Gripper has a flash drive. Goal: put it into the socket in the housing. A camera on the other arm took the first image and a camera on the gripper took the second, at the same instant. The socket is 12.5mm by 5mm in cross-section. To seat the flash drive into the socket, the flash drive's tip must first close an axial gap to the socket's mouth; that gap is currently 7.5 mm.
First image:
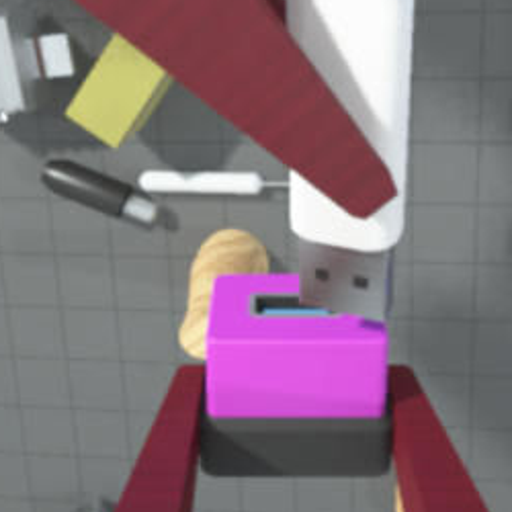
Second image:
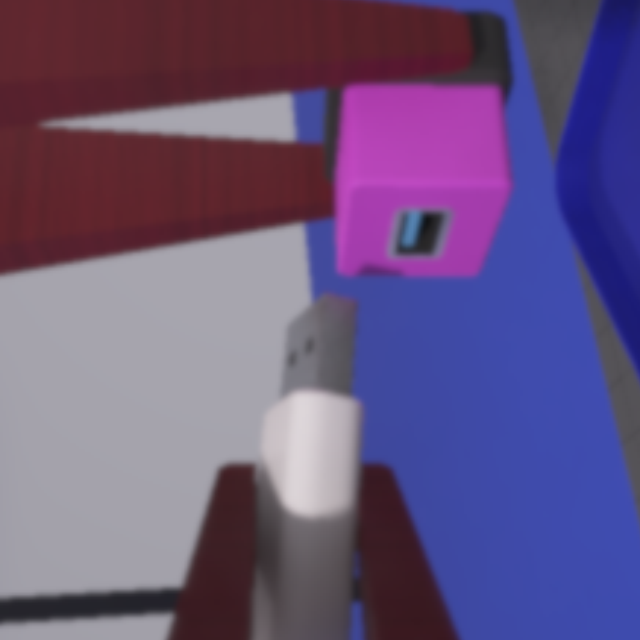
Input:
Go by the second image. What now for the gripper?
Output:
Swing the flash drive's back end 5° to the right, pivoting on its leading end. Twist it 22° anticlockwise, as seen from its back end. Move the flash drive 12.3 mm to the right and 5.4 mm toward the viewer. Then guide it straight in.
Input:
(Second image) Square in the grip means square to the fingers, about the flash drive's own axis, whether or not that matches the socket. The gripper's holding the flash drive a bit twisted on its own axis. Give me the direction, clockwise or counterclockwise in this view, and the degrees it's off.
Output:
Clockwise, 22°
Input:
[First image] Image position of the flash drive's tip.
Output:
(345, 304)
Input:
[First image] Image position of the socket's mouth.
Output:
(295, 304)
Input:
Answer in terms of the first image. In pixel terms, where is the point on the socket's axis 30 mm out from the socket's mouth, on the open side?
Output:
(297, 119)
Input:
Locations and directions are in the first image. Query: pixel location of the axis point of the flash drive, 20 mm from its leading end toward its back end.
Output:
(347, 174)
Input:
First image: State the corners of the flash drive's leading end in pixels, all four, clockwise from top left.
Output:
(309, 285), (393, 303), (385, 323), (298, 304)
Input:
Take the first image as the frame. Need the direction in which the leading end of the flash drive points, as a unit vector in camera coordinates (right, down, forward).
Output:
[0.03, 0.91, 0.41]
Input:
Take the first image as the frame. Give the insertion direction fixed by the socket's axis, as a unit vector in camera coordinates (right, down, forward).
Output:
[0.00, 0.95, 0.32]
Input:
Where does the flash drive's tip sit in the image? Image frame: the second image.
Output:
(321, 312)
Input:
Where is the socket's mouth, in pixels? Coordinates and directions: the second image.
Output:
(419, 234)
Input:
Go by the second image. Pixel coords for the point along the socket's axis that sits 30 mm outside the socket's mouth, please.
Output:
(436, 488)
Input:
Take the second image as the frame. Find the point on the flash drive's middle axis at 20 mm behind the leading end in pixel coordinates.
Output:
(308, 477)
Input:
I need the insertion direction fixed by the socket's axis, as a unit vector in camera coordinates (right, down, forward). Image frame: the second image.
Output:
[0.00, -0.85, 0.52]
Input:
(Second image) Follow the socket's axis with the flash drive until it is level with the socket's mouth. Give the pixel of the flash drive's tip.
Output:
(320, 255)
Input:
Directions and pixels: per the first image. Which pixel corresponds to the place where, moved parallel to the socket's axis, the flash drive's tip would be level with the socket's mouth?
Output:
(344, 351)
